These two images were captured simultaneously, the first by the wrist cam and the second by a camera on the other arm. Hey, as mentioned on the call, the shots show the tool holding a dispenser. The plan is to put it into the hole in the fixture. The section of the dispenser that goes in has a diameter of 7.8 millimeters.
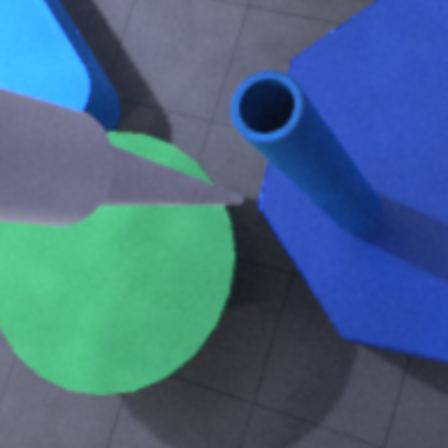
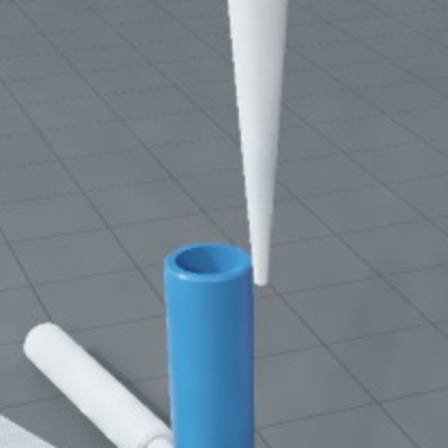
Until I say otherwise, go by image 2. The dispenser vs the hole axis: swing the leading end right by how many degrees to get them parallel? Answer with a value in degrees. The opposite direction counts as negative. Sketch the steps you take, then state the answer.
Leading end at (261, 281)
30 mm back along its center line: (258, 52)
If it were straight, that would be at (259, 36)
The difference has a component of 1.9 px left
At about 9.16 px/mm, that's 1.9 / 9.16 = 0.2 mm
Its back end leans asin(0.2 / 30) = 0° that way
Final answer: 0
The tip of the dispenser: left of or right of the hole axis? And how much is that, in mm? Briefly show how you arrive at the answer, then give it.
Leading end at (261, 281), hole at (208, 259)
Gap along the axis ≈ 3.7 mm
Pushed straight in, it lands at (261, 307)
Its miss has a component of 52.0 px right
Scale that way ≈ 7.82 px/mm
Offset = 52.0 / 7.82 = 6.6 mm
Final answer: right, 6.6 mm
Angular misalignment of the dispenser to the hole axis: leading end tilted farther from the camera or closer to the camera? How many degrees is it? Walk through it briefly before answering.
If it were straight, the dispenser would be seen about 64° from end-on
It's seen about 55° from end-on
Its back end leans 64 - 55 = 9° closer to the camera, so its leading end points farther from the camera
Final answer: farther, 9 degrees
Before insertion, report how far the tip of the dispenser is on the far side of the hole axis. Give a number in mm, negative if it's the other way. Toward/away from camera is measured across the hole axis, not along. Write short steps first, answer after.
Image 2: leading end at (261, 281), hole at (208, 259)
Image 1: leading end at (238, 199), hole at (266, 105)
Let g be the gap along the axis, d the offset away from image 2's camera, and s the offset to the right in image 2
s ≈ 6.6 mm
In image 2 it looks -2.8 mm out along the axis: 0.91 g + 0.42 d - 0.01 s = -2.8
In image 1 it looks -12.3 mm across the axis (right is positive): 0.97 d + 0.24 s = -12.3
Solving: g = 3.6 mm, d = -14.3 mm
Final answer: -14.3
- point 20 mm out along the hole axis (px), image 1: (229, 63)
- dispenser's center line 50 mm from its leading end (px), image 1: (53, 165)
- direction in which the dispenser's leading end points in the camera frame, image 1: [0.38, 0.08, 0.92]
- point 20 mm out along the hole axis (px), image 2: (204, 114)
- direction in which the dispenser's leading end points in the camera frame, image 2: [0.01, 0.77, 0.64]
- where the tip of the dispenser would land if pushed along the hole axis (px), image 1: (245, 204)
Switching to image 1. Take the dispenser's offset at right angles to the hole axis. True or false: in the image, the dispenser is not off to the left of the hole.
False
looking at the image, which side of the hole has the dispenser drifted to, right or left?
left
